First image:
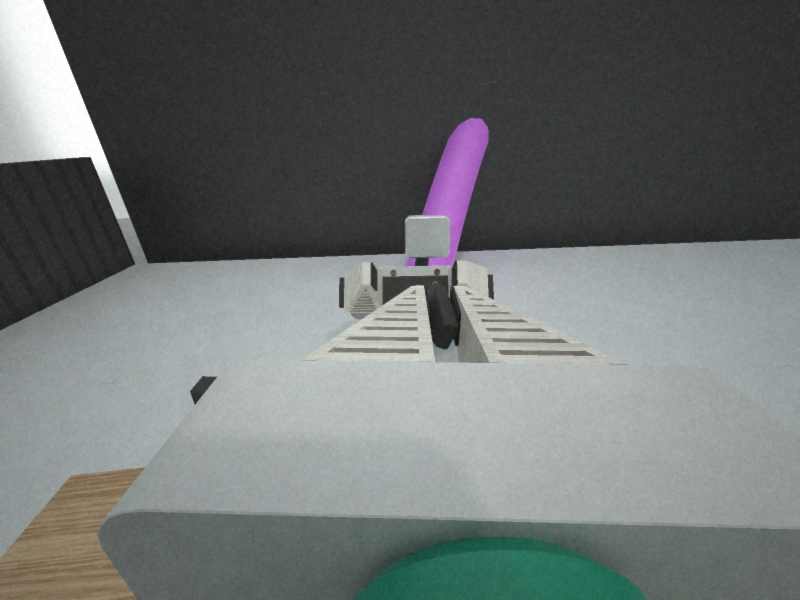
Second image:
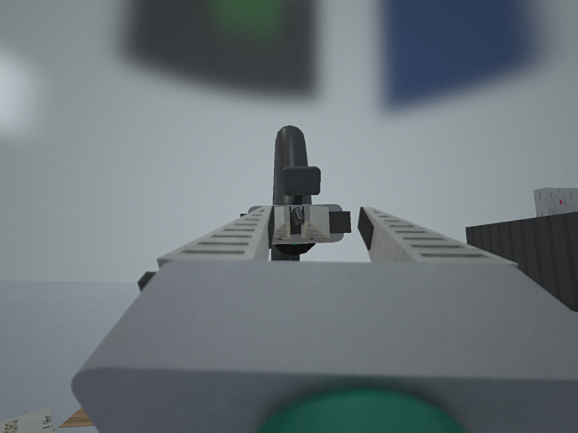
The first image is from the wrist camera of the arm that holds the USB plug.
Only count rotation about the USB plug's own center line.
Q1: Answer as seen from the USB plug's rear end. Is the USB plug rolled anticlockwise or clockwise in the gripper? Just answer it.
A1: clockwise

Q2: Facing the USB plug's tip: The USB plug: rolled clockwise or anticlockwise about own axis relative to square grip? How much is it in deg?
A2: anticlockwise, 23 deg

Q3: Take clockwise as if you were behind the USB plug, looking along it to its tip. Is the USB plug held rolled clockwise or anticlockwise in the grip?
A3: clockwise

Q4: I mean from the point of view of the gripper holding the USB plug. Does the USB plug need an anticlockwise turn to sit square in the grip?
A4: yes
